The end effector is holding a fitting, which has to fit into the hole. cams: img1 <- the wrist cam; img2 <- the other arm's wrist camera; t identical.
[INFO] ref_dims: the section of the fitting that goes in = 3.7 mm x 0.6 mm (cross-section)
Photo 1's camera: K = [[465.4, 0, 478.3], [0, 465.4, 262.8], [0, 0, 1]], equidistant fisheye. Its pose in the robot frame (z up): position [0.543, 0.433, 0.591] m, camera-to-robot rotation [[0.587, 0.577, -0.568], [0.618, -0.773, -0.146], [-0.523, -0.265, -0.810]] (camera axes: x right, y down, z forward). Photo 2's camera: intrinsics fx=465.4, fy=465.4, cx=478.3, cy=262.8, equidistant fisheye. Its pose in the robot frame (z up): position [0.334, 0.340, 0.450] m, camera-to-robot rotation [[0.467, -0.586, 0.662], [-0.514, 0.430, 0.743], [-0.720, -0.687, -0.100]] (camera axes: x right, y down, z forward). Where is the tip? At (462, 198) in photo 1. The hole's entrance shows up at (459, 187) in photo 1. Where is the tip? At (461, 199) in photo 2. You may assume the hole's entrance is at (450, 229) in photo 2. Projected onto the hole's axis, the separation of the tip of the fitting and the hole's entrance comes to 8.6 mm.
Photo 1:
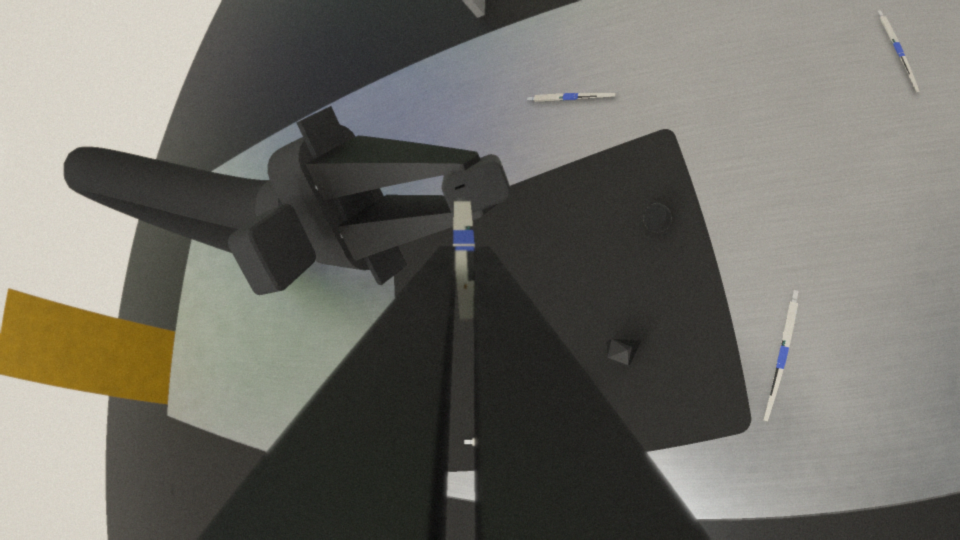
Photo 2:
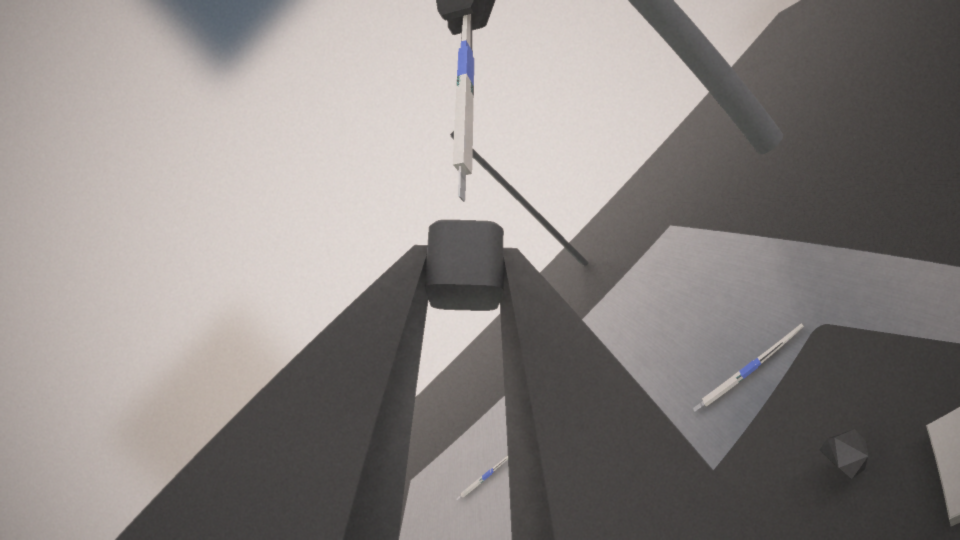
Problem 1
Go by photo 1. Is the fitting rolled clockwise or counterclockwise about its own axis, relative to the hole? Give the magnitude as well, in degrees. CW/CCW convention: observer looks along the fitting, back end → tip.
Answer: 22 degrees clockwise
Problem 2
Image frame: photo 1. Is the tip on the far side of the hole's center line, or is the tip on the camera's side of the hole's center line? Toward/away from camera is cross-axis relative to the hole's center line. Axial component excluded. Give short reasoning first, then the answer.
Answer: Photo 1: tip at (462, 198), hole at (459, 187)
Photo 2: tip at (461, 199), hole at (450, 229)
Let g be the gap along the axis, d the offset away from photo 1's camera, and s the offset to the right in photo 1
s ≈ 1.1 mm
In photo 1 it looks 4.6 mm out along the axis: 0.28 g + 0.96 d - 0.01 s = 4.6
In photo 2 it looks 8.0 mm out along the axis: 0.93 g + 0.17 d - 0.33 s = 8.0
Solving: g = 8.6 mm, d = 2.3 mm
Answer: far side
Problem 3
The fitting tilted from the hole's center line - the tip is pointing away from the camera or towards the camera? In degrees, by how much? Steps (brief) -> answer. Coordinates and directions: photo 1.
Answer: Tip at (462, 198)
50 mm back along its center line: (463, 245)
If it were straight, that would be at (459, 249)
The difference has a component of 3.6 px towards the camera
At about 3.06 px/mm, that's 3.6 / 3.06 = 1.2 mm
Its back end leans asin(1.2 / 50) = 1° that way, so its tip points away from the camera
Answer: 1 degree away
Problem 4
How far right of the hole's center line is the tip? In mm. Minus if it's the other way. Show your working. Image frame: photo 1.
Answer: Tip at (462, 198), hole at (459, 187)
Gap along the axis ≈ 8.6 mm
Pushed straight in, it lands at (462, 192)
Its miss has a component of 2.7 px right
Scale that way ≈ 2.41 px/mm
Offset = 2.7 / 2.41 = 1.1 mm
Answer: 1.1
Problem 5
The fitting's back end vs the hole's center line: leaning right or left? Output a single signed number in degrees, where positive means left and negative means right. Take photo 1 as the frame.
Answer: -1
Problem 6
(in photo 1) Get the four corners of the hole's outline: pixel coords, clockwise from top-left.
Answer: (454, 187), (464, 184), (465, 186), (455, 190)
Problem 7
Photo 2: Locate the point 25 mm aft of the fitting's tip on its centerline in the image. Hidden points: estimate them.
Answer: (464, 121)
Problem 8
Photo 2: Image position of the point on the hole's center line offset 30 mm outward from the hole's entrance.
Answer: (455, 129)
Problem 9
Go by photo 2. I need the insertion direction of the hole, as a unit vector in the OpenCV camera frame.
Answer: [-0.02, 0.95, -0.31]
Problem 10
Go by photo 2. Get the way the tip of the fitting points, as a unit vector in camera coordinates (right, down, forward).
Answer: [-0.01, 0.94, -0.34]
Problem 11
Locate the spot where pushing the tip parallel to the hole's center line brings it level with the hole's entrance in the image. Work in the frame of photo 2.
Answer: (460, 230)
